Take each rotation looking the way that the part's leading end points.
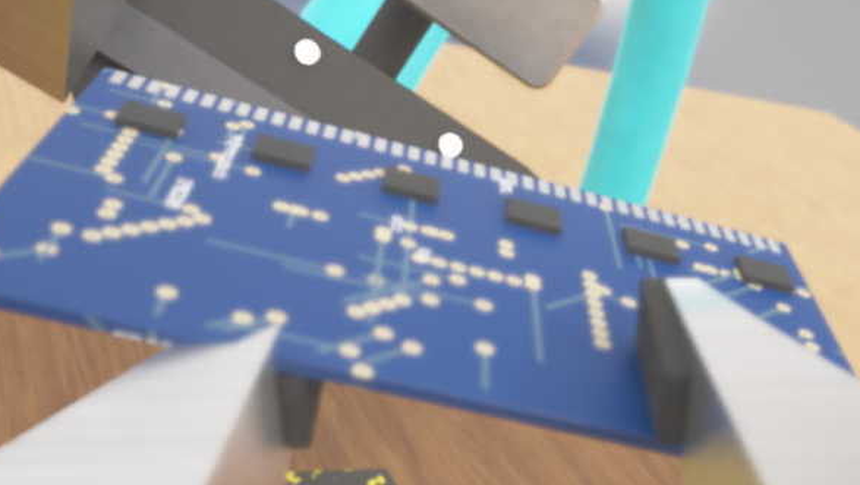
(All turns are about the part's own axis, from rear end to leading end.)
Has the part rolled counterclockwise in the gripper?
No
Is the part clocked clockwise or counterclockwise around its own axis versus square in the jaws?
Clockwise
